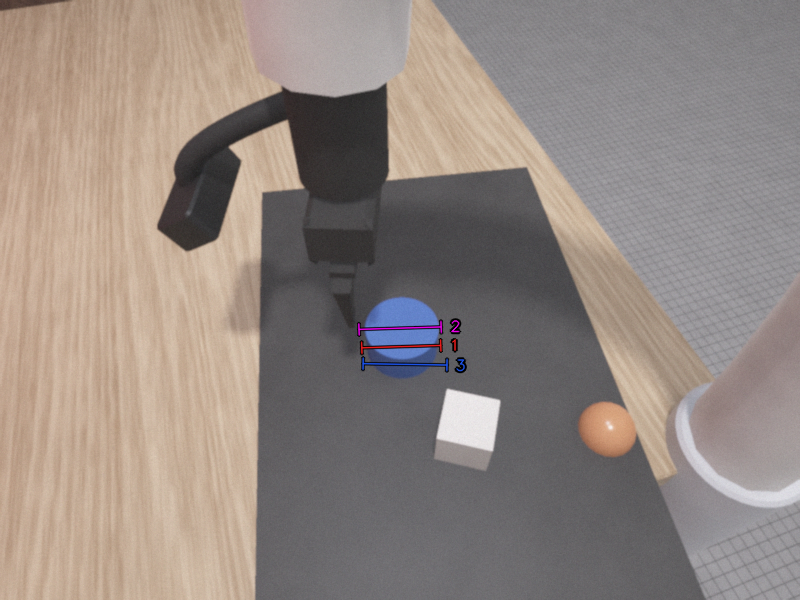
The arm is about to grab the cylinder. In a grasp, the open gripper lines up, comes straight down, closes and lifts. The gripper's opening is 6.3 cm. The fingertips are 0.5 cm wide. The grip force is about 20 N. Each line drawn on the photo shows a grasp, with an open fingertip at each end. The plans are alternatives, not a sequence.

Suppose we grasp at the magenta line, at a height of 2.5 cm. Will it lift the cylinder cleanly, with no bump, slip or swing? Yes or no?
Yes

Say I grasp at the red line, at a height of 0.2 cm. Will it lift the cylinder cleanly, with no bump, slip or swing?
Yes.
